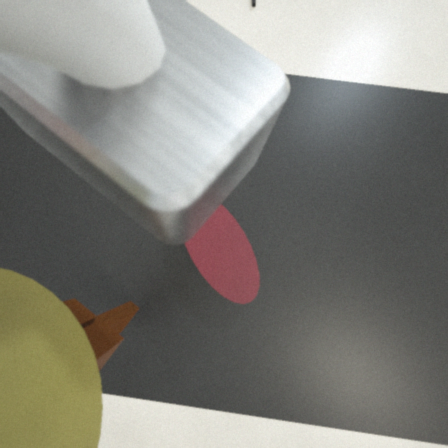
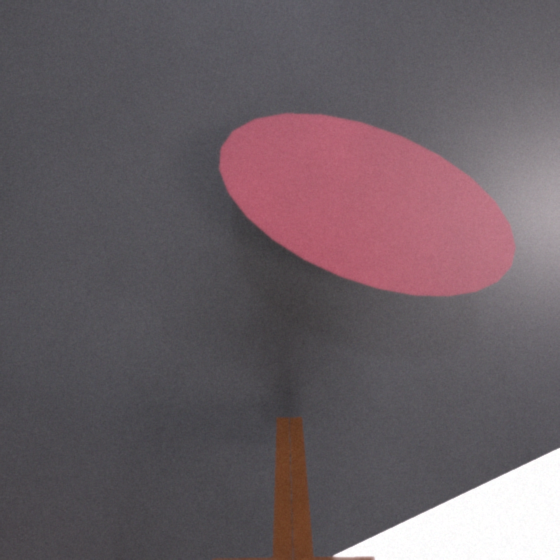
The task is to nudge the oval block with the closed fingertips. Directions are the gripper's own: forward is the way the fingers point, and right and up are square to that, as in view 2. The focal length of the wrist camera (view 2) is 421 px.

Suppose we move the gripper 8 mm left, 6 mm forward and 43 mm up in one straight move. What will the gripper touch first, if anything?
Nothing

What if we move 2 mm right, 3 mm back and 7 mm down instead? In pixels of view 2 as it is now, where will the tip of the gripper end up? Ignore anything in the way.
[296, 470]

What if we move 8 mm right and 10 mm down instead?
[315, 471]

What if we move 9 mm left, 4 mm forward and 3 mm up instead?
[262, 429]

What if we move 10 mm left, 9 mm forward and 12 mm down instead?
[261, 461]
